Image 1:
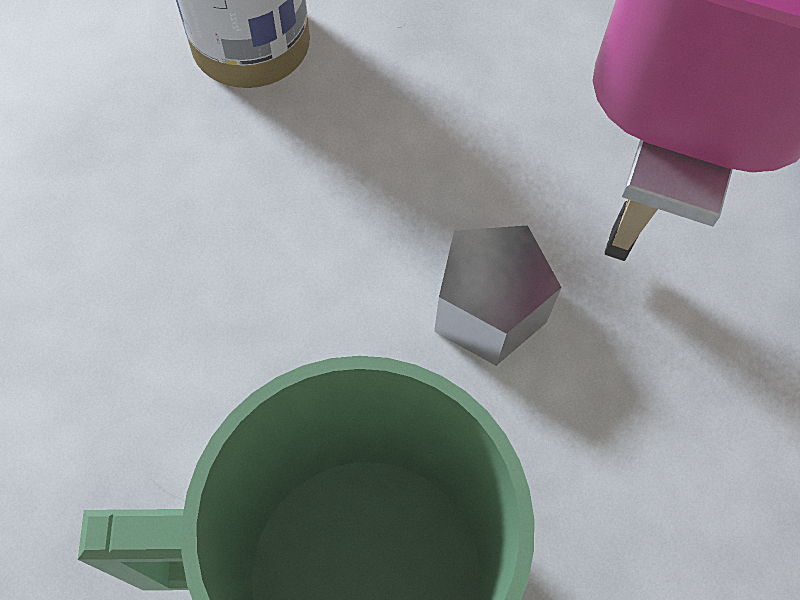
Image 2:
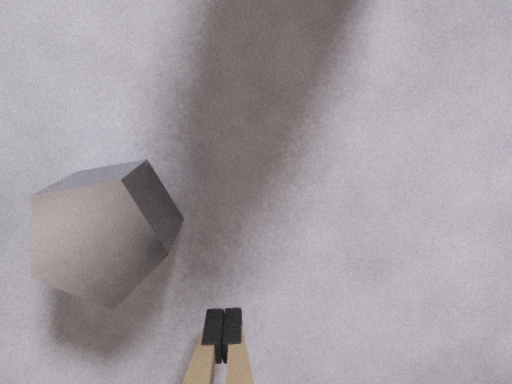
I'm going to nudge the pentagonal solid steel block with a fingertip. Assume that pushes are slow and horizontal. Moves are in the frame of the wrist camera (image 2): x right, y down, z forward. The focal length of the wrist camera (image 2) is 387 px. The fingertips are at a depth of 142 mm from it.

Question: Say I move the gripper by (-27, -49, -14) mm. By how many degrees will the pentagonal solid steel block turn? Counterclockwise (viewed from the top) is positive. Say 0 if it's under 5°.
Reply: 51

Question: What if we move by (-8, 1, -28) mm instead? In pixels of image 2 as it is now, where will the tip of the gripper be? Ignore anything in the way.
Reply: (189, 352)

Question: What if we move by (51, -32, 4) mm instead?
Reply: (361, 228)
